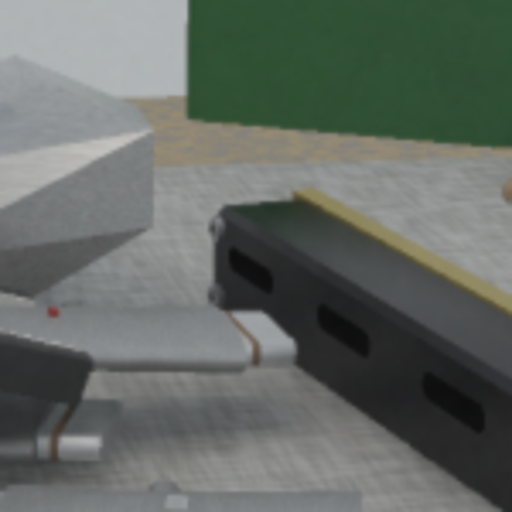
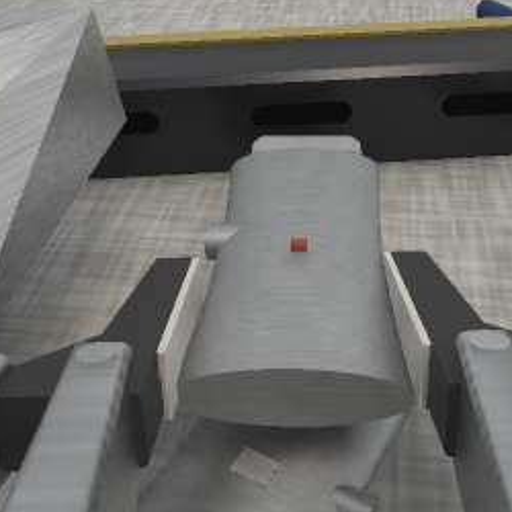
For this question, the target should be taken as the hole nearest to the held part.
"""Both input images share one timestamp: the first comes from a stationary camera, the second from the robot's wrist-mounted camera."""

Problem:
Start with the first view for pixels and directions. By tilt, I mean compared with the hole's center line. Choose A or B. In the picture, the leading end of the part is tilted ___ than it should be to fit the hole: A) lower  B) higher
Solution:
A
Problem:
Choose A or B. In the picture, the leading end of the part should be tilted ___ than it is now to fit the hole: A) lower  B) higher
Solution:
B
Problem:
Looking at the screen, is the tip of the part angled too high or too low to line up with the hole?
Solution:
Too low
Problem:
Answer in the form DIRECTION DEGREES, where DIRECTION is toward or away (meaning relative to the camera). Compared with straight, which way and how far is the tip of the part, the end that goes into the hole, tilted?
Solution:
toward 3
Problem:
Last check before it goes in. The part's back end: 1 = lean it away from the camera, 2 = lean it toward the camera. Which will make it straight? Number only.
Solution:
2
